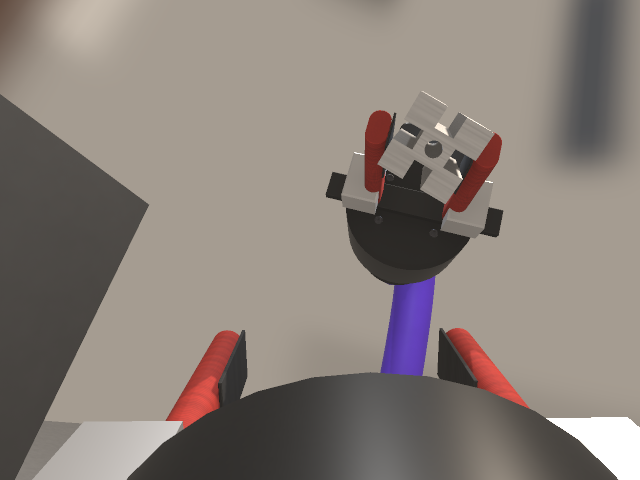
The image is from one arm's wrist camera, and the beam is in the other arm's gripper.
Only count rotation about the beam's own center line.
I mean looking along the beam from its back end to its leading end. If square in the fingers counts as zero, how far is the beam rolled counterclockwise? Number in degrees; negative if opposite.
18
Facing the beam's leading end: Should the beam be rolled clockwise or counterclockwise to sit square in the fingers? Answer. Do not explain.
counterclockwise
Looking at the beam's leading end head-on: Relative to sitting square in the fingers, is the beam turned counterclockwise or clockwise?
clockwise
